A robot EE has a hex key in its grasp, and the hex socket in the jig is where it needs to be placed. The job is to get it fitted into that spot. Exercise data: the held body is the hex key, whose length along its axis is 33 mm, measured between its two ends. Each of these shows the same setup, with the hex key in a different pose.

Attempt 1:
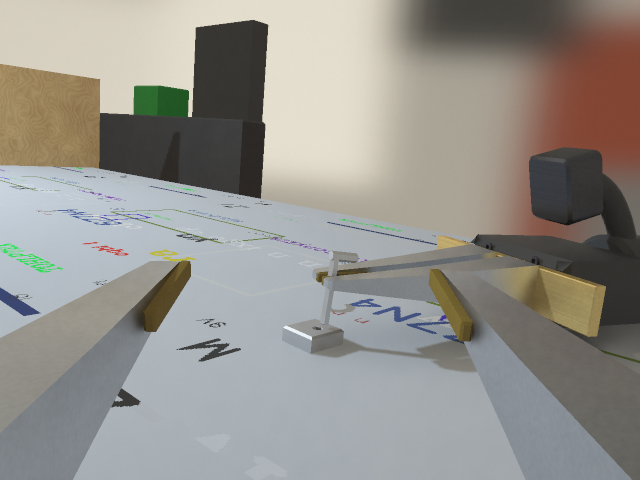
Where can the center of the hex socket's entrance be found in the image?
(317, 328)

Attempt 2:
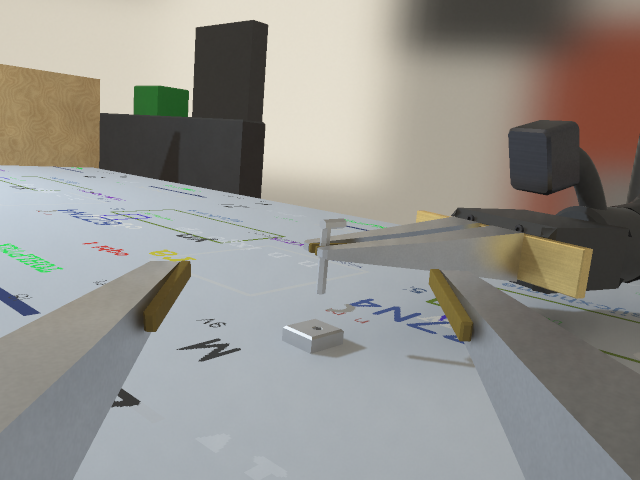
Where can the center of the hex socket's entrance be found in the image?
(317, 328)
